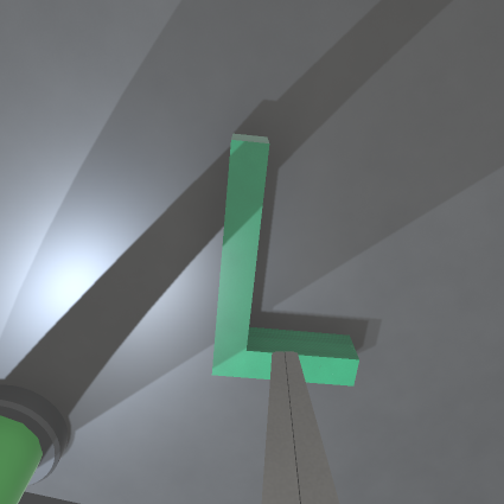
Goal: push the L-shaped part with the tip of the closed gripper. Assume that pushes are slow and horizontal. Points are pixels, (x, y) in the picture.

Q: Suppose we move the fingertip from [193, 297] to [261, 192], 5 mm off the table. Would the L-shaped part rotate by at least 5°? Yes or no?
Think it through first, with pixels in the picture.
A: In the picture, it goes mostly up.
The center of mass is at [259, 294]. Projected to the push's height, it's at [258, 286].
The push's line passes left of the center of mass.
Pushing up, left of the center of mass, turns it clockwise.
Answer: Yes
